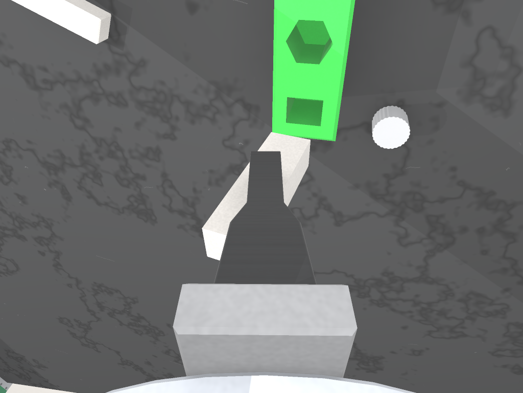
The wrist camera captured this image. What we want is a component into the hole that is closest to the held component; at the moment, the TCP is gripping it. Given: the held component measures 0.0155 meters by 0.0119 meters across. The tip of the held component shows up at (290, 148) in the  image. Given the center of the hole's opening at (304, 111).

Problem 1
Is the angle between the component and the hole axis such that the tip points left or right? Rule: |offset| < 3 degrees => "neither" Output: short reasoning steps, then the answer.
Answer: Tip at (290, 148)
10 mm back along its center line: (281, 162)
If it were straight, that would be at (286, 162)
The difference has a component of 4.0 px left
At about 2.72 px/mm, that's 4.0 / 2.72 = 1.5 mm
Its tail end leans asin(1.5 / 10) = 9° that way, so its tip points right
Final answer: right

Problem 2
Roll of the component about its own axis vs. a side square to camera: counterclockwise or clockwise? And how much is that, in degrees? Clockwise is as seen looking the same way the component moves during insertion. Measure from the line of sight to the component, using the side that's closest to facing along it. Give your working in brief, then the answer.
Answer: Across its tip, its midline runs from (273, 144) to (308, 151)
Square to the camera, that would run from (275, 138) to (306, 157)
So it's rolled about 24° counterclockwise
Final answer: counterclockwise, 24 degrees

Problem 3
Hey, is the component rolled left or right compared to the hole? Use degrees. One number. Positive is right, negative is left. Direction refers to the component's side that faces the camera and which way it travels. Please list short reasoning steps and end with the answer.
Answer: Across its tip, its midline runs from (273, 144) to (308, 151)
Matched to the hole, that would run from (273, 144) to (308, 151)
So it's rolled about 0°
Final answer: 0

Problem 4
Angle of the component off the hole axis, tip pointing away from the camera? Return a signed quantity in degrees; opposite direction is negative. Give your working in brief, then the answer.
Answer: Tip at (290, 148)
10 mm back along its center line: (281, 162)
If it were straight, that would be at (286, 162)
The difference has a component of 2.0 px away from the camera
At about 2.28 px/mm, that's 2.0 / 2.28 = 0.9 mm
Its tail end leans asin(0.9 / 10) = 5° that way, so its tip points toward the camera
Final answer: -5

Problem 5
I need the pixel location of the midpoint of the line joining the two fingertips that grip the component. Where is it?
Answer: (265, 188)

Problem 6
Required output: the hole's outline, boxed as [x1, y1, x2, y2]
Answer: [285, 97, 323, 126]

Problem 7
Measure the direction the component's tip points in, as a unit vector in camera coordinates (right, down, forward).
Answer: [0.38, -0.62, 0.69]

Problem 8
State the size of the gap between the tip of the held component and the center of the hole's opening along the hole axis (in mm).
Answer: 33.1 mm

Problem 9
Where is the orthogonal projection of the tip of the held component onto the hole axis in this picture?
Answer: (292, 148)

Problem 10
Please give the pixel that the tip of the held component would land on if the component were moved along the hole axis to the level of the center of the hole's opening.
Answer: (302, 111)
